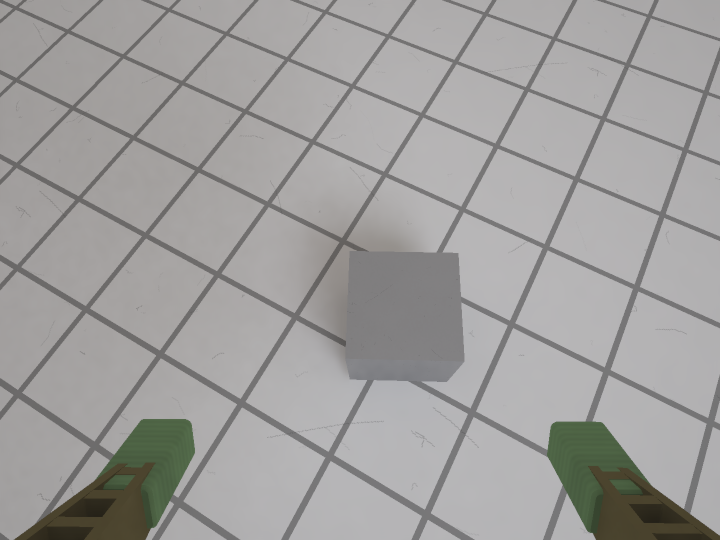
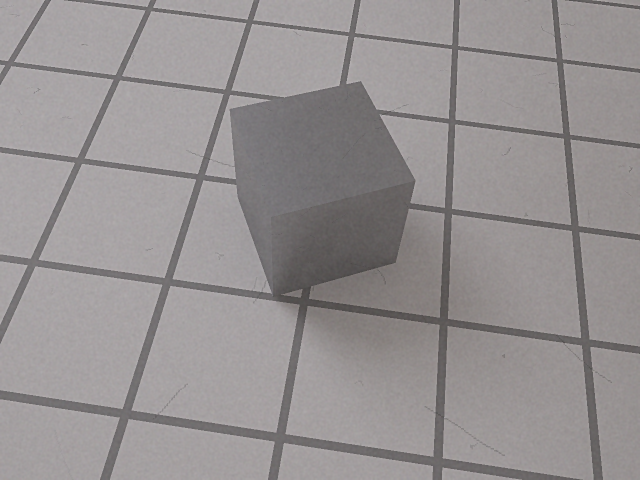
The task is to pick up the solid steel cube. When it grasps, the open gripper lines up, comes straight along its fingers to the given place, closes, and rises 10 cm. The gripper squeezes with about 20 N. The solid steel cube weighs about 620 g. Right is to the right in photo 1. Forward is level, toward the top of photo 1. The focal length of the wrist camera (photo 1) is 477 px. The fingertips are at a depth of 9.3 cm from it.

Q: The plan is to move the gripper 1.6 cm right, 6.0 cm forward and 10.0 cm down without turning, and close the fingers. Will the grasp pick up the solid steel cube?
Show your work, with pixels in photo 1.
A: Open fingertips: [325, 307] and [484, 307]
Their height above the table: 1.6 cm
Way in: clear.
The fingers overlap it by 3.8 cm from their tips.
Width at the pads: 4.3 cm
Once gripped, the pads press on it head-on.
Weight: about 620 g
Center of mass: [400, 320]
The pads can hold that.
Answer: Yes.

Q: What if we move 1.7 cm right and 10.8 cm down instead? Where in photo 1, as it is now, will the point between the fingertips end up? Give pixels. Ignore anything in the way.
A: [410, 454]

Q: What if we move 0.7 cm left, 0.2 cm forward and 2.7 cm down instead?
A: [343, 438]
